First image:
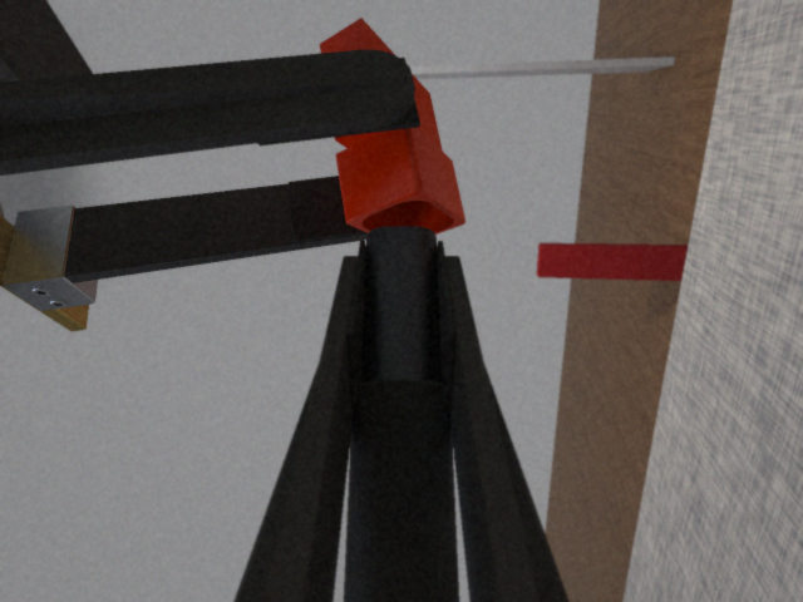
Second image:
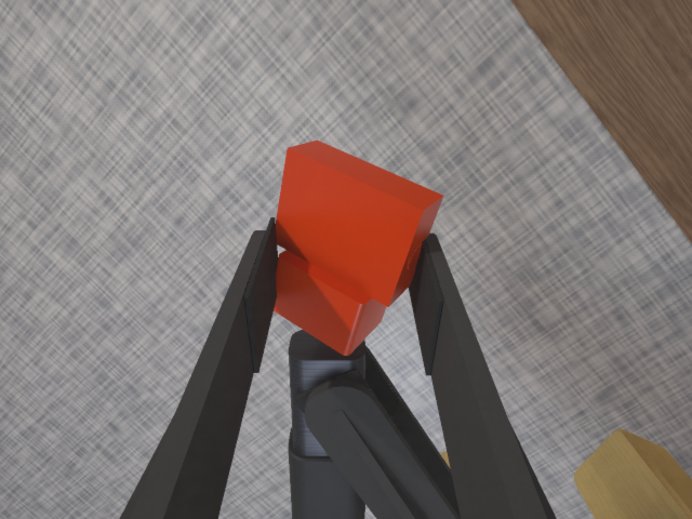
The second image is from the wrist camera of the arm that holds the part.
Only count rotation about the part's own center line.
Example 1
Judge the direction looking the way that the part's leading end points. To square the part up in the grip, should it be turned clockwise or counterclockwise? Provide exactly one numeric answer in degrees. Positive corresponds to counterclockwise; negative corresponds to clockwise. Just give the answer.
32
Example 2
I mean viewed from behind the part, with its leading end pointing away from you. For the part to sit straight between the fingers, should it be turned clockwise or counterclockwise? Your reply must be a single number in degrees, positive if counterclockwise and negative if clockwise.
32
